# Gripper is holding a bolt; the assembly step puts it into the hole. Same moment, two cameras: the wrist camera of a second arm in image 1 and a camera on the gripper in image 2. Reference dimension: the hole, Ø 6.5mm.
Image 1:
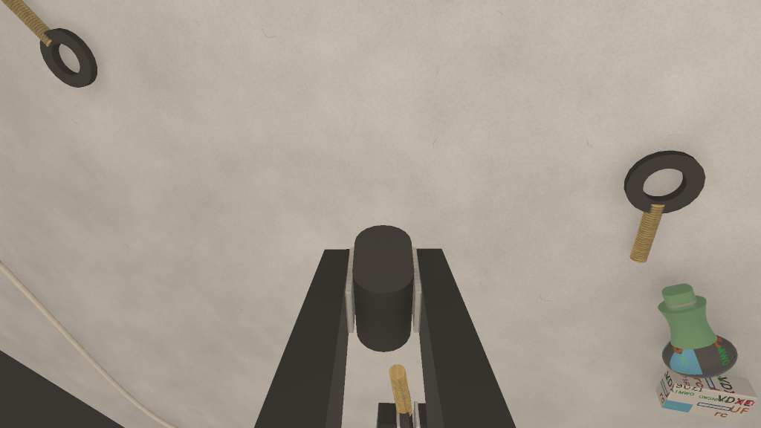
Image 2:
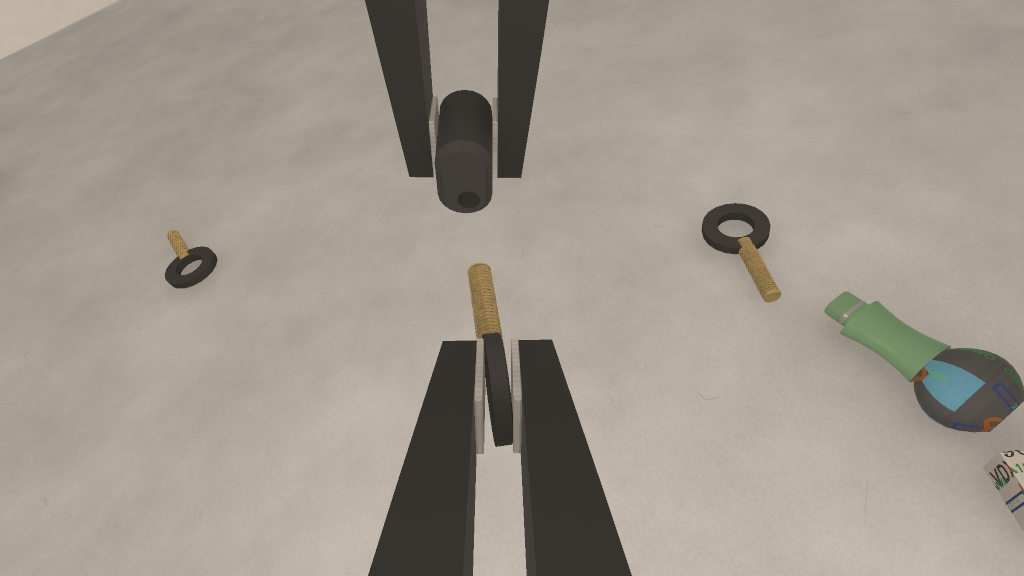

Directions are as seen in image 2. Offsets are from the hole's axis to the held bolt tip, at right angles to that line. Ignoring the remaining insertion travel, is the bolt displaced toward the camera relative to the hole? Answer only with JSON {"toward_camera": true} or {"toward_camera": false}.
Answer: {"toward_camera": true}
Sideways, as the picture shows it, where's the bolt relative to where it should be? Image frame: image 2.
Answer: Too far right
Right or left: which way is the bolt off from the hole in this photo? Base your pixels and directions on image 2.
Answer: It's off to the right.
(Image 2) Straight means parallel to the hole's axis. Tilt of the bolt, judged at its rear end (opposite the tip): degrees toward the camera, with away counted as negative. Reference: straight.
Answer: 2°
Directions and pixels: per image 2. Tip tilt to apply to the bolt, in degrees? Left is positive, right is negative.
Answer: -7°
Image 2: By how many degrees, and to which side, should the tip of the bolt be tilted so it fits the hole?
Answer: 7° to the right
